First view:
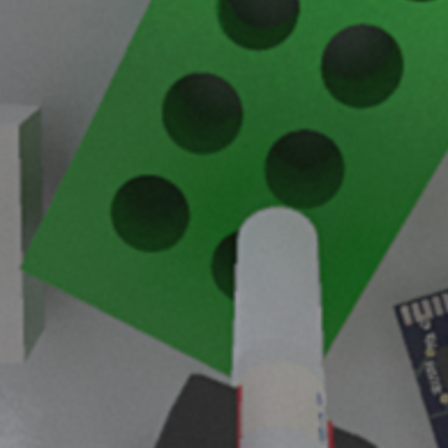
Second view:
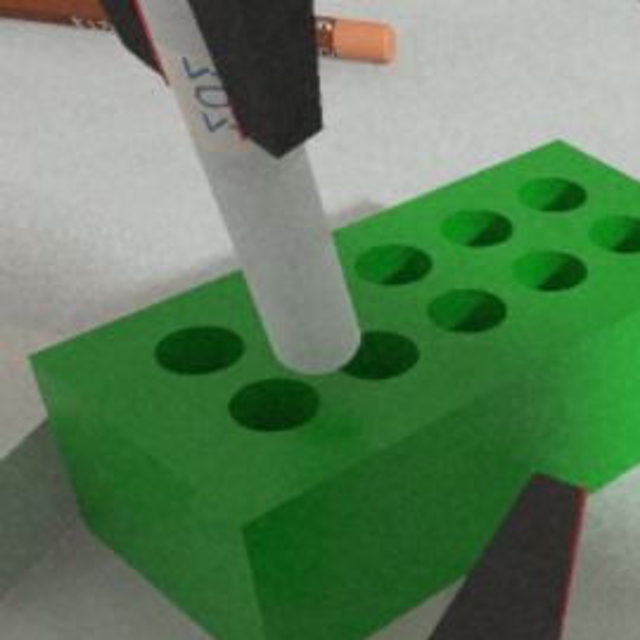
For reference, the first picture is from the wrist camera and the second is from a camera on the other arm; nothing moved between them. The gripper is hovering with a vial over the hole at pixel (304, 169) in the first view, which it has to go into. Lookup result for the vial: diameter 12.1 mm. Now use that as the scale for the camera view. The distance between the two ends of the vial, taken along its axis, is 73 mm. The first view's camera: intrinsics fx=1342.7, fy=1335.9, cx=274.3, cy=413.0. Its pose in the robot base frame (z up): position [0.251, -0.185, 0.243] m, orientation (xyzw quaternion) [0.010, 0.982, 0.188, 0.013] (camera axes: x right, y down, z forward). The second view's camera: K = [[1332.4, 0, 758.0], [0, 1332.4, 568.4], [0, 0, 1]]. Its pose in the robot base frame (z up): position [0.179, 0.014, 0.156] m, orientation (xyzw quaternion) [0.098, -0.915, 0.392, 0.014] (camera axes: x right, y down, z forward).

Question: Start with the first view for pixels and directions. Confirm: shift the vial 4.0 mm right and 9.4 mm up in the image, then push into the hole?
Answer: No. Tilt the vial's back end 16 deg up in the image, pivoting on its tip. Then make that move, and push it straight in.
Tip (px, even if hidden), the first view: [277, 239]
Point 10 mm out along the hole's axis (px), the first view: [304, 183]
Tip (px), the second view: [318, 344]
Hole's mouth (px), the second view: [376, 355]
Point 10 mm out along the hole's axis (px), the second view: [369, 298]
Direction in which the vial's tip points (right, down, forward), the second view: [-0.07, 0.50, 0.86]
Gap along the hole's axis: 7.2 mm
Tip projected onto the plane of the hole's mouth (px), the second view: [324, 385]
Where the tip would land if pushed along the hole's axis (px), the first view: [278, 228]
